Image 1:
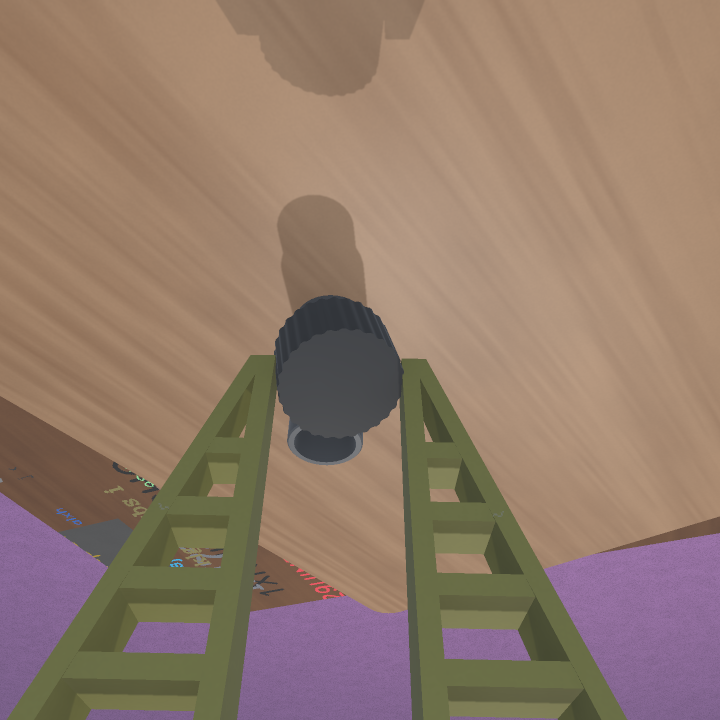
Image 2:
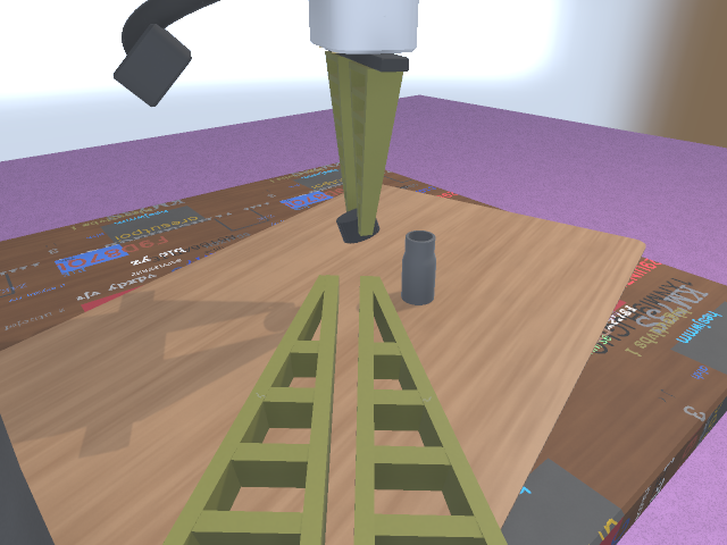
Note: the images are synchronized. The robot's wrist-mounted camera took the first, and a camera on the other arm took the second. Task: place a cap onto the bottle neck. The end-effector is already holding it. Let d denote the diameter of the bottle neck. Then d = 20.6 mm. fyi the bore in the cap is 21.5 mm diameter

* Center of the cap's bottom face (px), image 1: (332, 350)
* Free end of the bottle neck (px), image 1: (325, 444)
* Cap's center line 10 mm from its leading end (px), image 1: (338, 373)
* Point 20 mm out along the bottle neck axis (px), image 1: (321, 508)
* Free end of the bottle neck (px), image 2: (420, 236)
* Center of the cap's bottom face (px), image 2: (361, 234)
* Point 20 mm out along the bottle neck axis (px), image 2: (421, 208)
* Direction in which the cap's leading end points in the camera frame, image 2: [0.32, 0.87, 0.38]
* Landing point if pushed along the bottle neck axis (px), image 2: (361, 242)
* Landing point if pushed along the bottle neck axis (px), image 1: (333, 334)

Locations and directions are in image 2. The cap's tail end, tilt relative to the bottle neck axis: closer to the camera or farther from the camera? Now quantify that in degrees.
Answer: Farther, 4°

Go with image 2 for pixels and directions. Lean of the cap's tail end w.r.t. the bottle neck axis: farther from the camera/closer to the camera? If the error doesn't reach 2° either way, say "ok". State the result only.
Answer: Farther

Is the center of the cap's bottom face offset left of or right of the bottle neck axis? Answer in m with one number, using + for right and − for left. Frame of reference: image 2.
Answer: -0.040

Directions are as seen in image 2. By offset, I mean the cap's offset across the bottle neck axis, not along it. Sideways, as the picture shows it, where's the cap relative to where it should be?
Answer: Too far left

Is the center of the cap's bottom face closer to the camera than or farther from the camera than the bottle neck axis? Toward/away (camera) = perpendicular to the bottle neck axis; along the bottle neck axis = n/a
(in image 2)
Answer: Closer

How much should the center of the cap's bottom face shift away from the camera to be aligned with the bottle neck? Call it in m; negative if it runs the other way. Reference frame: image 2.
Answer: +0.011

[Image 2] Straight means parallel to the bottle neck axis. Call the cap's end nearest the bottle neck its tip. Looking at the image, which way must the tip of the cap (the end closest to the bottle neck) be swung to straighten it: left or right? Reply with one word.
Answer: left

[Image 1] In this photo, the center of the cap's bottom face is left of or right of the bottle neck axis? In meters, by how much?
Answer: Right, 0.001 m

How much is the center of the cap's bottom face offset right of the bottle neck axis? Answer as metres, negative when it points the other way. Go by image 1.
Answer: +0.001
